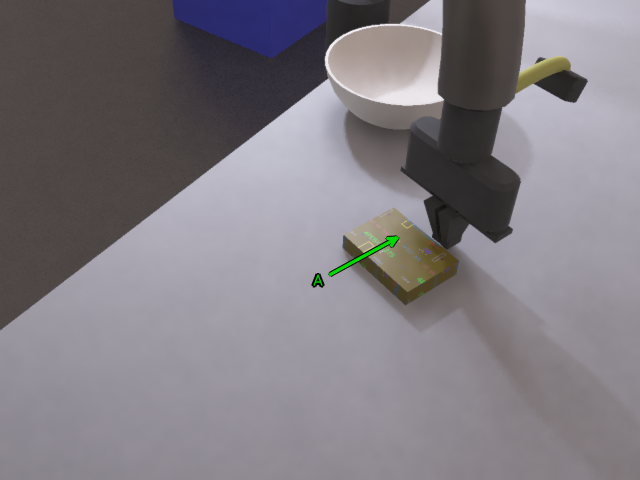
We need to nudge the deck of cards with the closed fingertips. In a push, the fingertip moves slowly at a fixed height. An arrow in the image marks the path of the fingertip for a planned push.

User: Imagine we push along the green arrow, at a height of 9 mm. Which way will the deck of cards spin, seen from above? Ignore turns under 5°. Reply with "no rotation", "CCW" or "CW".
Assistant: CW

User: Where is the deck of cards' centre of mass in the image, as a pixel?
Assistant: (399, 254)
